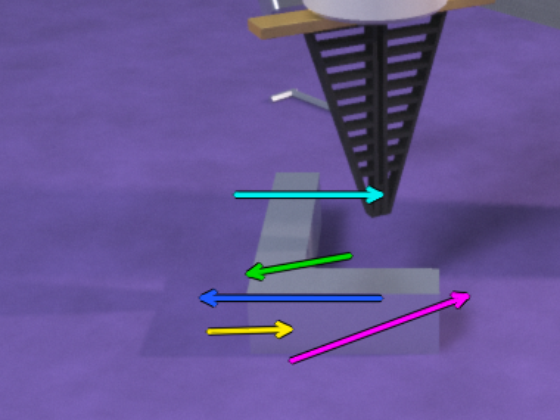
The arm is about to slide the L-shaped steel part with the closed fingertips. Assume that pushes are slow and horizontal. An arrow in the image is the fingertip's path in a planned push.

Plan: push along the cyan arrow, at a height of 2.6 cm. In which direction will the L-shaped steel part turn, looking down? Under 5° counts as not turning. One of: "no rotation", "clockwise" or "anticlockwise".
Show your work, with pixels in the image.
The push goes from [236, 194] to [380, 194].
In the image, it goes mostly right.
The center of mass is at [313, 272]. Projected to the push's height, it's at [312, 258].
The push's line passes above the center of mass.
Pushing right, above the center of mass, turns it clockwise.
Answer: clockwise
